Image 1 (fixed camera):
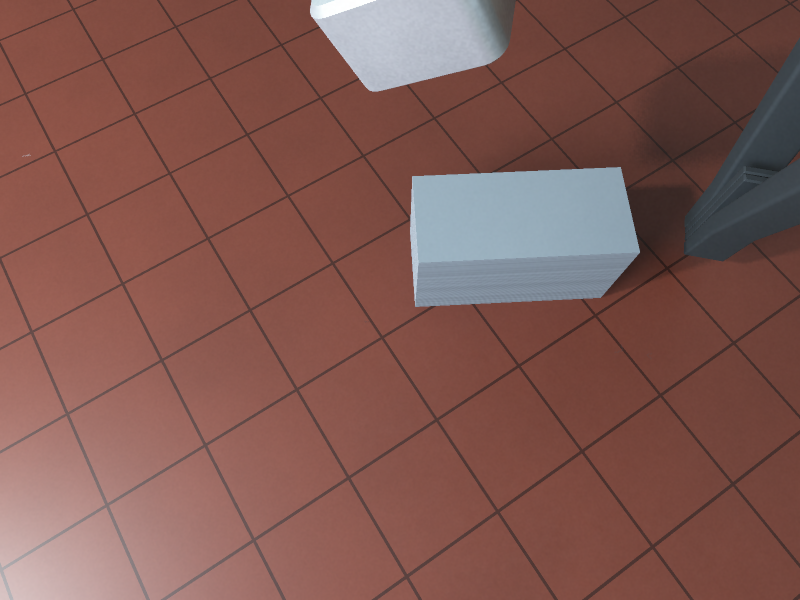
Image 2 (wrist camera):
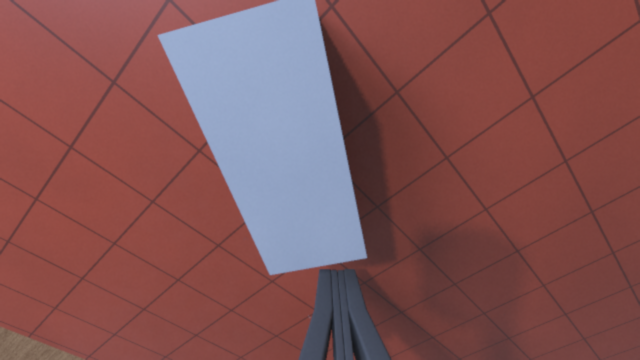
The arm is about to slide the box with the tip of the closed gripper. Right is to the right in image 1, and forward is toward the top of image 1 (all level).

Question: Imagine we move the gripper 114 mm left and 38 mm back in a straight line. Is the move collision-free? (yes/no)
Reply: no
